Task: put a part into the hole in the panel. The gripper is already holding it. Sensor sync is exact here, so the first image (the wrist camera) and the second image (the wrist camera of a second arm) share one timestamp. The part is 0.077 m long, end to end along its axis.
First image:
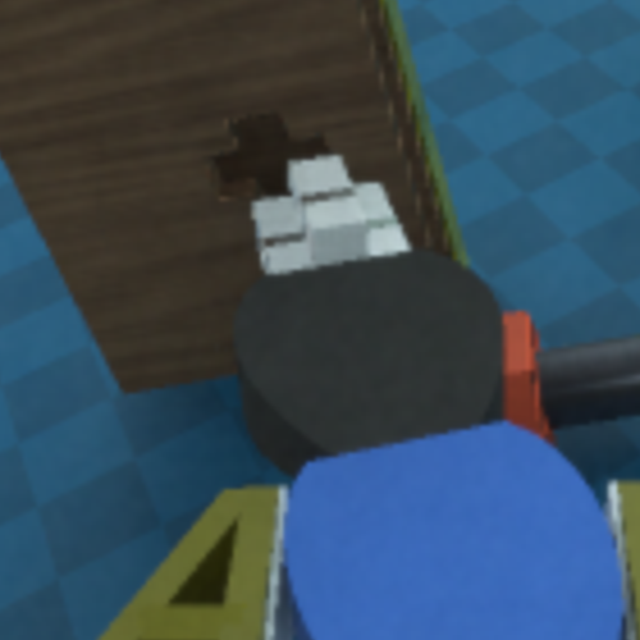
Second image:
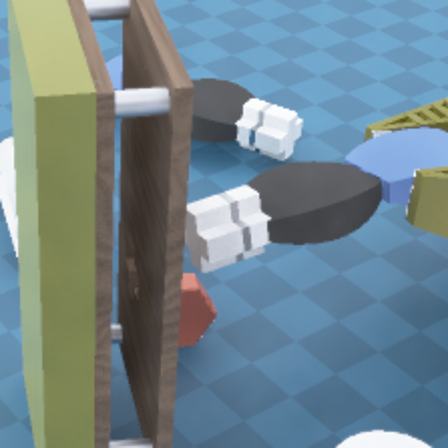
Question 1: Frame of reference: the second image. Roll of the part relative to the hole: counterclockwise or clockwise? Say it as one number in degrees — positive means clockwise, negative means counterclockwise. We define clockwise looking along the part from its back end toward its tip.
+11.5

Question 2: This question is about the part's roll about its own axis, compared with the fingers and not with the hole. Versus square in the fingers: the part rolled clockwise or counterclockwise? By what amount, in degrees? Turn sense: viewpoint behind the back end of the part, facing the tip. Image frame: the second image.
1.5 degrees counterclockwise

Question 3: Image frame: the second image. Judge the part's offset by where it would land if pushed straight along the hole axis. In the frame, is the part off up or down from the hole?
up

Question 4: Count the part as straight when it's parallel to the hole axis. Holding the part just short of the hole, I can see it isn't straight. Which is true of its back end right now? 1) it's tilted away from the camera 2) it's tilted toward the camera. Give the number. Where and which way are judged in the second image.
1

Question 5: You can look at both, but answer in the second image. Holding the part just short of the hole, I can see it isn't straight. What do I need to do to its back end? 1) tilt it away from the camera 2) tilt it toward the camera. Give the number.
2

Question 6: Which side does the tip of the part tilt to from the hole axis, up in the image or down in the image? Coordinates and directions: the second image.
Down

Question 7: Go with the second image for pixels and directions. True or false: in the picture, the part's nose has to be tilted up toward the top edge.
True

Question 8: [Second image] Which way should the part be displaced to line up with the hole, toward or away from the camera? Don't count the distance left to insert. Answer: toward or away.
toward

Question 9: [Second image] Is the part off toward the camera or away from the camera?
away from the camera
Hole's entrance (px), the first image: (271, 168)
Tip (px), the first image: (318, 212)
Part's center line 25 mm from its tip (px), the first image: (358, 324)
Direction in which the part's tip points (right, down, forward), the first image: [-0.28, -0.45, 0.85]
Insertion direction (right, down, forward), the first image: [-0.03, -0.58, 0.81]
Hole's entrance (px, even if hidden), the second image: (146, 266)
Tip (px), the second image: (193, 239)
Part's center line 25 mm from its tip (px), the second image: (284, 208)
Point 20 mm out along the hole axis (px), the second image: (231, 258)
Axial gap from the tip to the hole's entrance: 12.6 mm
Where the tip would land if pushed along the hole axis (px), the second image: (140, 244)
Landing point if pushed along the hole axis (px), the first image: (324, 153)
